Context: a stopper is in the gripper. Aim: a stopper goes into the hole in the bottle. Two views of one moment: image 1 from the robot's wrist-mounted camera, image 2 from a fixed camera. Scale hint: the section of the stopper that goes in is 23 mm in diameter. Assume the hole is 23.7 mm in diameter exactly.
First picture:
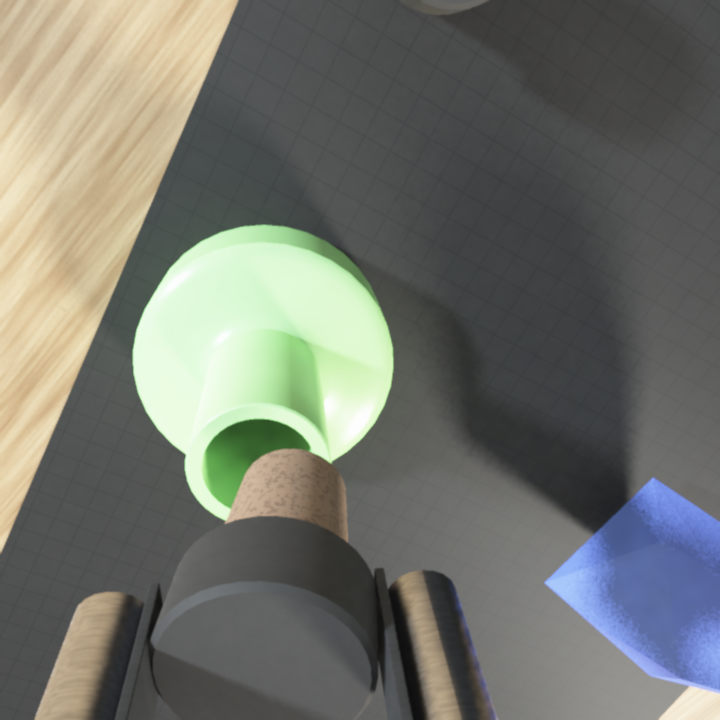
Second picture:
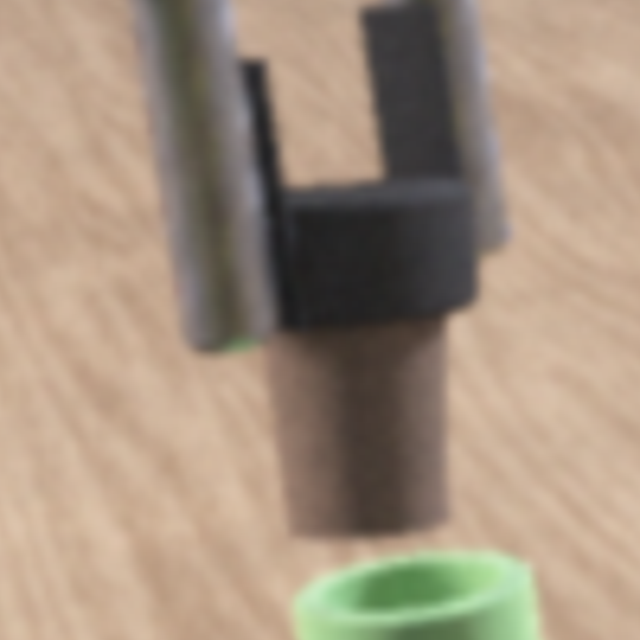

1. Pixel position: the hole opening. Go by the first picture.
[259, 468]

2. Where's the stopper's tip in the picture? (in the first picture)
[293, 493]

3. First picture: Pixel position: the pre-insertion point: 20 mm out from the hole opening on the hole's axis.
[255, 528]

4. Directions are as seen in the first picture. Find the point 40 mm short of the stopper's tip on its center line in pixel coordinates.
[264, 662]

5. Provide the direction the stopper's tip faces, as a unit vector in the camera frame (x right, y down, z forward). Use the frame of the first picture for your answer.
[0.02, -0.41, 0.91]

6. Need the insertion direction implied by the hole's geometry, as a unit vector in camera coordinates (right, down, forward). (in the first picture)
[-0.10, -0.39, 0.91]

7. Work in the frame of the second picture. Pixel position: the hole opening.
[412, 585]

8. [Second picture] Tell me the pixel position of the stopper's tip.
[368, 527]

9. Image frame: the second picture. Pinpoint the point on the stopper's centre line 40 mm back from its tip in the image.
[345, 209]

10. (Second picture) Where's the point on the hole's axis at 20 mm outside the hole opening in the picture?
[391, 433]

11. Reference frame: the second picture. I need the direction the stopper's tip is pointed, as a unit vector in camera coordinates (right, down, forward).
[0.07, 0.99, 0.09]

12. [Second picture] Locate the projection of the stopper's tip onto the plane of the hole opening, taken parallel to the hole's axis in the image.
[378, 602]

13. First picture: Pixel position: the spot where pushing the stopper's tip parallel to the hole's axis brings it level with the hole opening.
[293, 466]

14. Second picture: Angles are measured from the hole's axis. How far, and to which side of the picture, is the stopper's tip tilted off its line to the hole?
4° to the left

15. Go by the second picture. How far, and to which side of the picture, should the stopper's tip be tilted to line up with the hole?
4° to the right

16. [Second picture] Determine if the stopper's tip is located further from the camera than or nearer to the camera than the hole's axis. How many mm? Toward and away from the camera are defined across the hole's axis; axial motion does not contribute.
nearer, 5.5 mm

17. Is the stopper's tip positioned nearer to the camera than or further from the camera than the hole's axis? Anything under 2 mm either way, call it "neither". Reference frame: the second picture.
nearer

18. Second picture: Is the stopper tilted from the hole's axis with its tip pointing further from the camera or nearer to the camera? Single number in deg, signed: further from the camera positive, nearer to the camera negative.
-6

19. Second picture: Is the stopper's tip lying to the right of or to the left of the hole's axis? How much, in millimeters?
left, 4.4 mm

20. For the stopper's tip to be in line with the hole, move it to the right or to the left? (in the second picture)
right
